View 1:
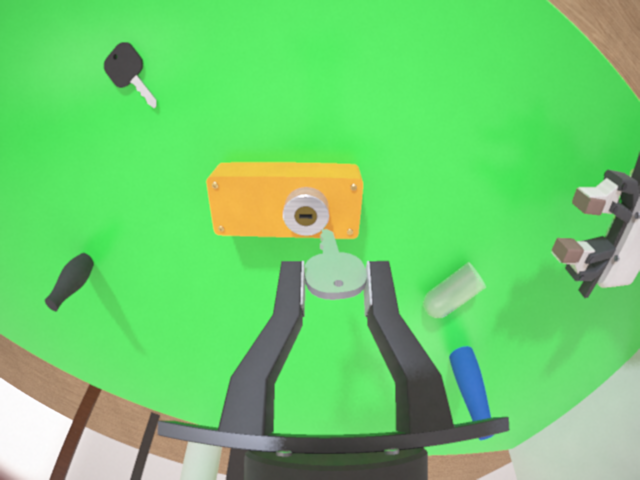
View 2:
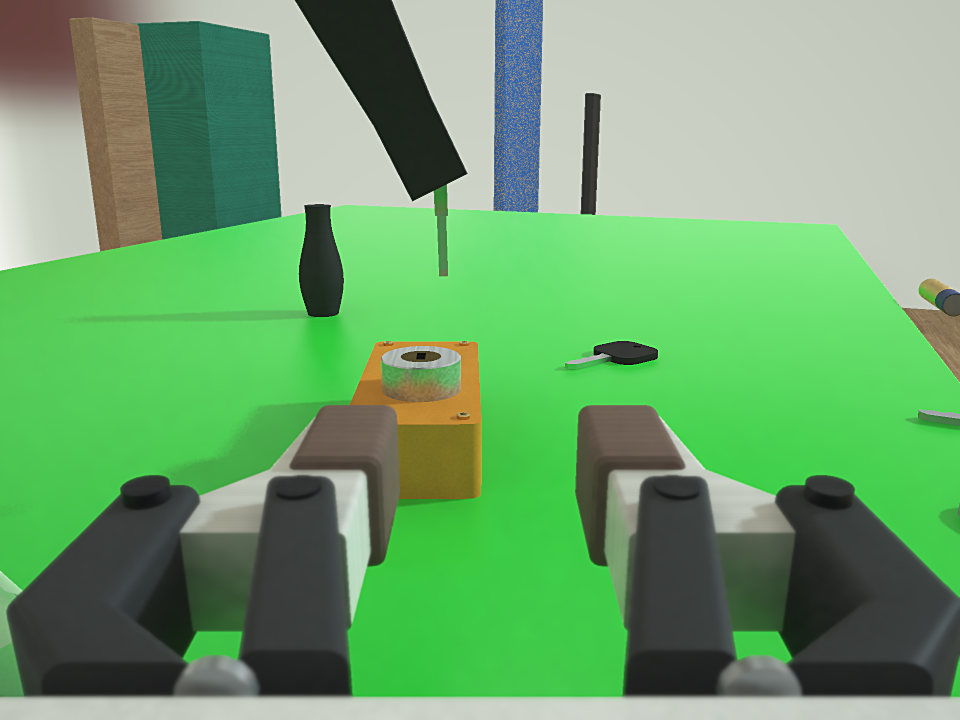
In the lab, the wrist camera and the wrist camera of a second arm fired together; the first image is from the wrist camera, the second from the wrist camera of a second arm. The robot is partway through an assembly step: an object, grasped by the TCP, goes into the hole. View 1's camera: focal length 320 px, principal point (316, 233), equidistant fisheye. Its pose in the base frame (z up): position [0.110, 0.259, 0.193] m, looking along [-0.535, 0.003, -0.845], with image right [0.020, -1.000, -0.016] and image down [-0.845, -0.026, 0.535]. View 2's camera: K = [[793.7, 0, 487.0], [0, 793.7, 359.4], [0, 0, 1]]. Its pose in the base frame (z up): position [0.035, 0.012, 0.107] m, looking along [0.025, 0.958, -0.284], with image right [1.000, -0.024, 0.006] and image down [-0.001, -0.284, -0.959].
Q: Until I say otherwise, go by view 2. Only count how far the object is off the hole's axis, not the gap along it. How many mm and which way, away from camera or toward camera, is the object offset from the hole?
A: 10.6 mm toward the camera.
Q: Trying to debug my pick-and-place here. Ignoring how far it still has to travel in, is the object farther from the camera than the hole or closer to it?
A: Closer
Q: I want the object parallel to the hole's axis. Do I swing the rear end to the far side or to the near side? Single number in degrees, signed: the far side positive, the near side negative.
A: 8
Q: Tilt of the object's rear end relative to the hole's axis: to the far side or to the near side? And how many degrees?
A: near side, 8 degrees
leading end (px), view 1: (324, 231)
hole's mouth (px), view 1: (305, 216)
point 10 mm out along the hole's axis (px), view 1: (304, 225)
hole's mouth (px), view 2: (421, 356)
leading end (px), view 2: (443, 275)
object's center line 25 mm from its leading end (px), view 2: (440, 194)
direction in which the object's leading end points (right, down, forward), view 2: [0.01, 0.91, 0.41]
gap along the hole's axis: 0.0292 m
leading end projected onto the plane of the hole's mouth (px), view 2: (444, 365)
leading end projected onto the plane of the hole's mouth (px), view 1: (324, 204)
